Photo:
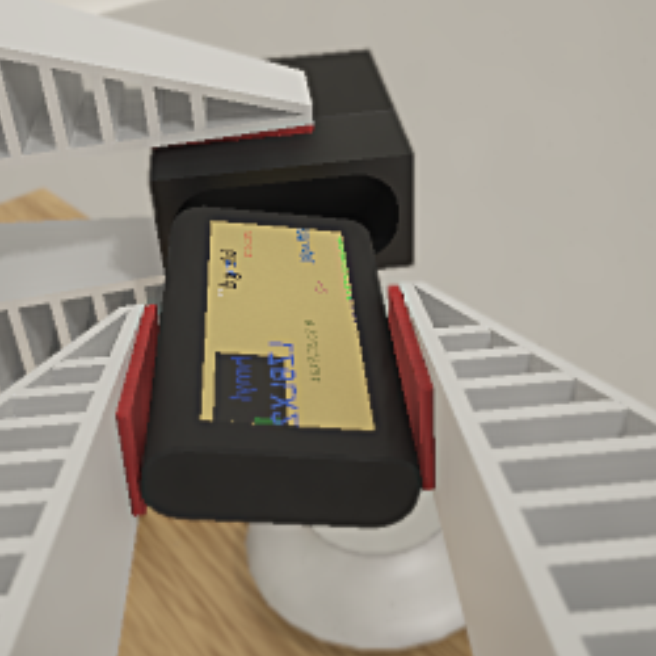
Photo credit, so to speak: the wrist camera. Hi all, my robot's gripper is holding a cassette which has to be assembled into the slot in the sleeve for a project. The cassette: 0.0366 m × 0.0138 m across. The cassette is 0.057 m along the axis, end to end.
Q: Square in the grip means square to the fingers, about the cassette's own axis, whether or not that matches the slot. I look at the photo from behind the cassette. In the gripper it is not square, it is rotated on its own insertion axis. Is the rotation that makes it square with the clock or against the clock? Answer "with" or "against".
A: against
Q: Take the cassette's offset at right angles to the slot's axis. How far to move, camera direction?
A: 1.0 mm toward the camera.
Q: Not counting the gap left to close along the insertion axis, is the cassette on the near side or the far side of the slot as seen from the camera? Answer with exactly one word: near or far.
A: far
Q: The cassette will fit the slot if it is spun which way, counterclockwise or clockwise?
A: counterclockwise
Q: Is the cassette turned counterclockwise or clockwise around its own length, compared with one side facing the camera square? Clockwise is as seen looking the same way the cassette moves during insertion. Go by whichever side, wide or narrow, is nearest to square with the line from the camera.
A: clockwise
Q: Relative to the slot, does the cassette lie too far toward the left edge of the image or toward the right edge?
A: It lies too far toward the left edge.
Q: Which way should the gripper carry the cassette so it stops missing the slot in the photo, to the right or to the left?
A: It should carry it to the right.
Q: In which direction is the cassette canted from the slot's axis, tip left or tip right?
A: right
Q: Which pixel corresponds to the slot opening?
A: (287, 225)
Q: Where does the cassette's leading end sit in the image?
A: (271, 243)
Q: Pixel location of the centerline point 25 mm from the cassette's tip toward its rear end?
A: (275, 331)
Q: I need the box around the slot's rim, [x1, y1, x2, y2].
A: [174, 174, 398, 274]
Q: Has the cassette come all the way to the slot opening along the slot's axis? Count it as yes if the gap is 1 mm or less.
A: no
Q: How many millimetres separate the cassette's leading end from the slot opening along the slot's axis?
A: 3.4 mm
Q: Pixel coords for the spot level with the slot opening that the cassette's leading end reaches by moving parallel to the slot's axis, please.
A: (269, 232)
